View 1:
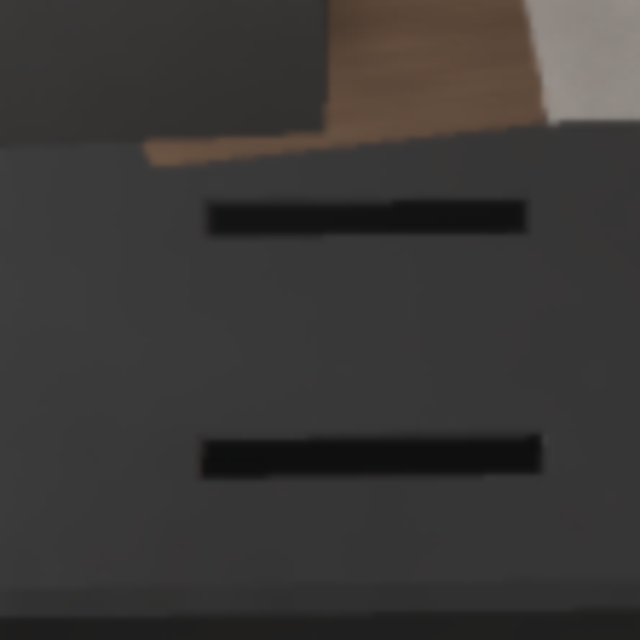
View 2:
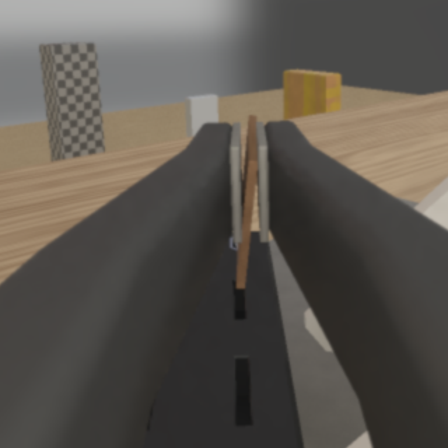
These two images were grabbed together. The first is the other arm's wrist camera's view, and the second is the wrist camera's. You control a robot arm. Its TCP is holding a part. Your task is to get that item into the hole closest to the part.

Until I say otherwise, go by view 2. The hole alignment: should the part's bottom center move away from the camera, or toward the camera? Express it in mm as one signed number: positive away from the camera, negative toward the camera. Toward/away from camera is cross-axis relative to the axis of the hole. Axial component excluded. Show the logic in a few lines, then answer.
View 2: bottom at (241, 254), hole at (242, 387)
View 1: bottom at (347, 134), hole at (373, 453)
Let g be the gap along the axis, d the offset away from view 2's camera, and s the offset to the right in view 2
s ≈ 0.7 mm
In view 2 it looks 33.9 mm out along the axis: 0.8 g + 0.6 d = 33.9
In view 1 it looks -1.9 mm across the axis (right is positive): 1.0 d + 0.01 s = -1.9
Solving: g = 43.8 mm, d = -1.9 mm
=> 1.9
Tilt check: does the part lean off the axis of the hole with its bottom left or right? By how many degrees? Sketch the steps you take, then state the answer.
Bottom at (241, 254)
30 mm back along its center line: (250, 158)
If it were straight, that would be at (237, 150)
The difference has a component of 12.2 px right
At about 3.81 px/mm, that's 12.2 / 3.81 = 3.2 mm
Its top leans asin(3.2 / 30) = 6° that way, so its bottom points left
=> left, 6°
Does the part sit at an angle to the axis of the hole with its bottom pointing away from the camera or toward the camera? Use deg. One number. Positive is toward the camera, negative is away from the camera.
-11
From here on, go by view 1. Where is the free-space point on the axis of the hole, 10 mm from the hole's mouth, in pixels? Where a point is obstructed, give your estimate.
(373, 390)
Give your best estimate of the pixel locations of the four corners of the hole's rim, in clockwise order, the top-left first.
(203, 436), (543, 432), (545, 470), (202, 474)
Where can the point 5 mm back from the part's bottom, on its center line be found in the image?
(333, 93)
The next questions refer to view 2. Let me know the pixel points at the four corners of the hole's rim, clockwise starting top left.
(235, 356), (247, 356), (251, 424), (236, 425)
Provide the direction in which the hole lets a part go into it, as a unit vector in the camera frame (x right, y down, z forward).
[0.02, 0.97, 0.23]
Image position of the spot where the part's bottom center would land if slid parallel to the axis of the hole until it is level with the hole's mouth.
(245, 391)
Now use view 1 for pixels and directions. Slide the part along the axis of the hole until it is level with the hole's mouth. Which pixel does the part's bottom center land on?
(353, 460)
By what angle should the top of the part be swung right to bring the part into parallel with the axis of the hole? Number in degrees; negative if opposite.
11
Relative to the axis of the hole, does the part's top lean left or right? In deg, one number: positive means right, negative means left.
-11
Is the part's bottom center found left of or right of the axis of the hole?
left
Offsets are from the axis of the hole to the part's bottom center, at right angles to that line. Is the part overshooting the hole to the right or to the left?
left
